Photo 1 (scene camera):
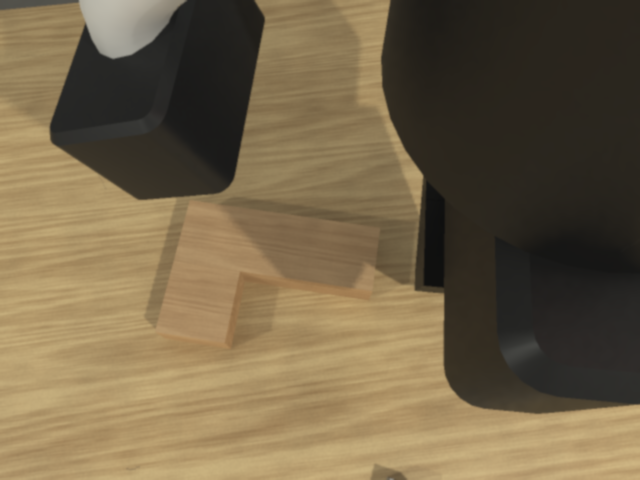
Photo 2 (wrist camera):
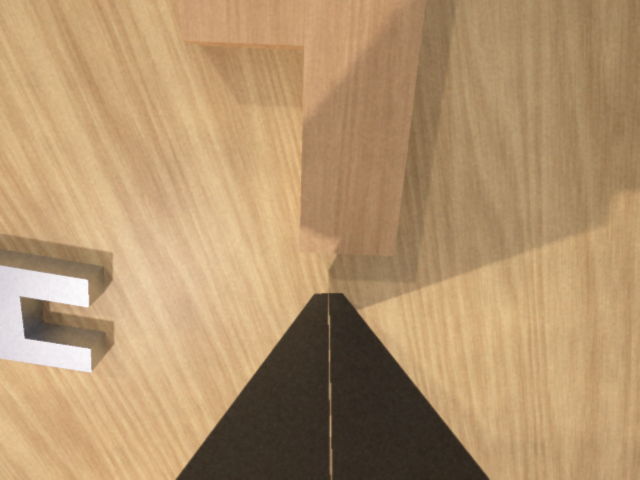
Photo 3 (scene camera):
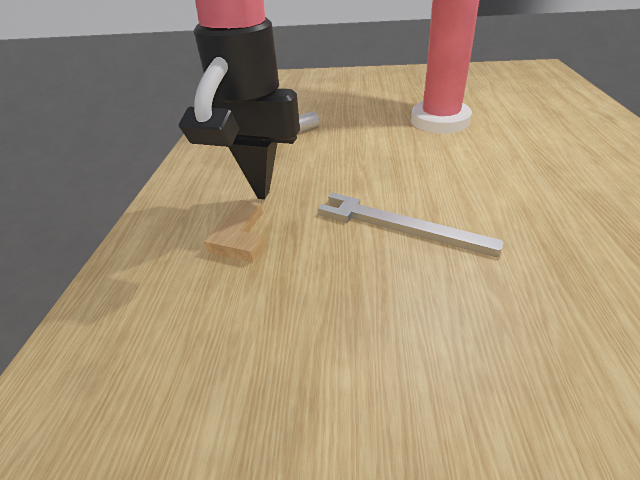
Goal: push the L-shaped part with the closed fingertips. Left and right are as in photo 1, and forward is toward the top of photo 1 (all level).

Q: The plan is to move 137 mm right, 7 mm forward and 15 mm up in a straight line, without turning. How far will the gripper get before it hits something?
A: All the way
